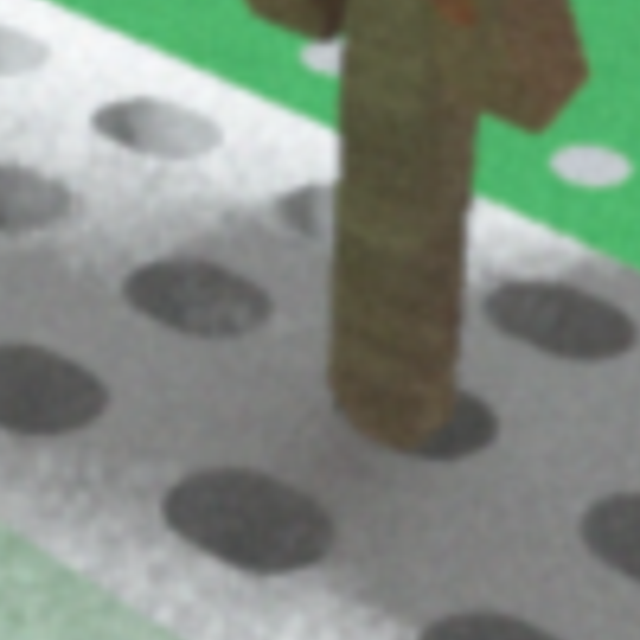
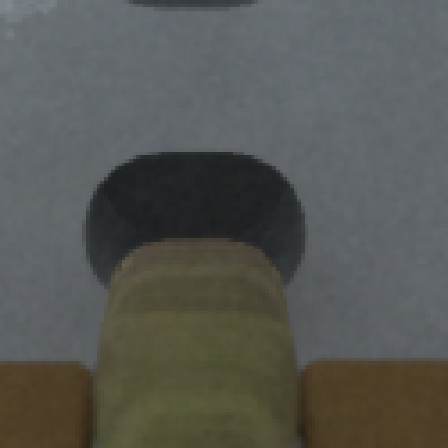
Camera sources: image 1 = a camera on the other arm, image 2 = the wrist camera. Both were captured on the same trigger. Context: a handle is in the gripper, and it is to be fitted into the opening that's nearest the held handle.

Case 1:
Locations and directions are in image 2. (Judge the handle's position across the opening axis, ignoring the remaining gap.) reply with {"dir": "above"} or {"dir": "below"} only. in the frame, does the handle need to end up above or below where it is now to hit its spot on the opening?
{"dir": "above"}
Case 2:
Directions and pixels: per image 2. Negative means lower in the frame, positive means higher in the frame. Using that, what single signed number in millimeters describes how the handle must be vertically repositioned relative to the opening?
+4.1 mm
